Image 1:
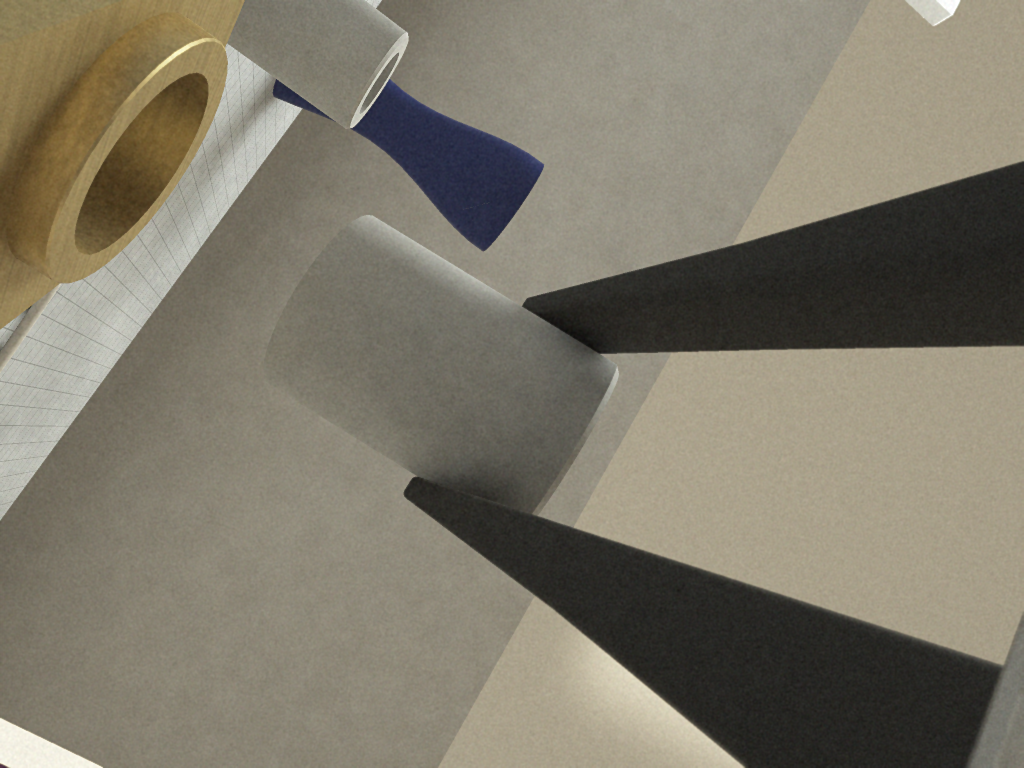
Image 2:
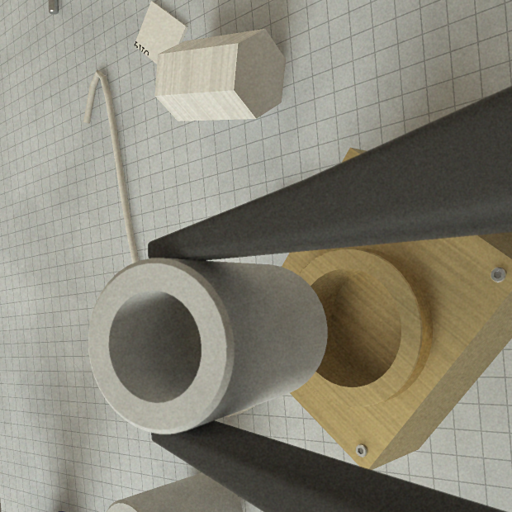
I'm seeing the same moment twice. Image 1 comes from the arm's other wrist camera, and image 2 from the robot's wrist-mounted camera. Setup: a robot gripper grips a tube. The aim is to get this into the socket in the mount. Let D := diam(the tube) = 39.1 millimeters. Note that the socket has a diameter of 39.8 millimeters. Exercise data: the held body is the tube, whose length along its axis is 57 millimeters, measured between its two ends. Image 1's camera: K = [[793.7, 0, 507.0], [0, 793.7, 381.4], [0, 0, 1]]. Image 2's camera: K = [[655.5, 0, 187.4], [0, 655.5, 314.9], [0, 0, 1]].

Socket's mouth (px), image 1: (145, 165)
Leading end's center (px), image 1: (323, 301)
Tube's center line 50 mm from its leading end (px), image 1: (538, 433)
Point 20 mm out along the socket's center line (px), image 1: (240, 229)
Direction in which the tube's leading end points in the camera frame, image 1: [-0.85, -0.52, 0.03]
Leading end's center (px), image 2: (263, 330)
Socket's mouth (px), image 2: (346, 328)
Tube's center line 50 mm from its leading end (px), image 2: (170, 344)
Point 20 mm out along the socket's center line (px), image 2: (311, 333)
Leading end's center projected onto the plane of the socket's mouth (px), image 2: (339, 321)
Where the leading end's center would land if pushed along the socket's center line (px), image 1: (139, 179)

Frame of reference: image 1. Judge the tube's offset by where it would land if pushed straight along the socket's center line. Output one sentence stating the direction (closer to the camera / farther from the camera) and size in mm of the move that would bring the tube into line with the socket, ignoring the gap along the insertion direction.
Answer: Move it 1.8 mm closer to the camera.

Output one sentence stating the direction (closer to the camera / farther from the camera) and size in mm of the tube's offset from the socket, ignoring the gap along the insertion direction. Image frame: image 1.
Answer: The tube is 1.8 mm farther from the camera.

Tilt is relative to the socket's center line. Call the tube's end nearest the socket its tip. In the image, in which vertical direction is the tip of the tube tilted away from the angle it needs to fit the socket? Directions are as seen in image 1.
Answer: Down

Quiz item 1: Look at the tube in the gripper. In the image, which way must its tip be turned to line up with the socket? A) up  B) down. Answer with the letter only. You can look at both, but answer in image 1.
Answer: A

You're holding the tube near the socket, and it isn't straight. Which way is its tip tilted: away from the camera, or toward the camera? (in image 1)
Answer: away

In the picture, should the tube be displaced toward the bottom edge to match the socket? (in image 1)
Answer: No

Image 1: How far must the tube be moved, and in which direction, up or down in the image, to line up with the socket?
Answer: 2.8 mm up
